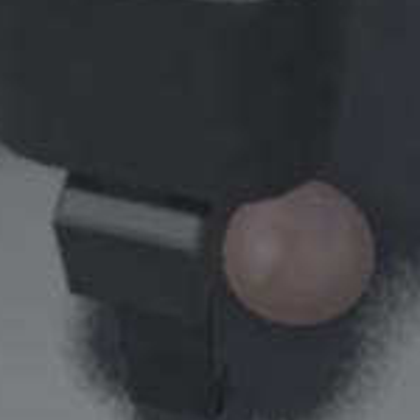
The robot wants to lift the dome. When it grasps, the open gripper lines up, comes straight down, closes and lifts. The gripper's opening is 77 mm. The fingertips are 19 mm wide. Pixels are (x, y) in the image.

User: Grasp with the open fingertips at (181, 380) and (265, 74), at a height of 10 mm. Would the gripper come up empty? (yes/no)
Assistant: yes
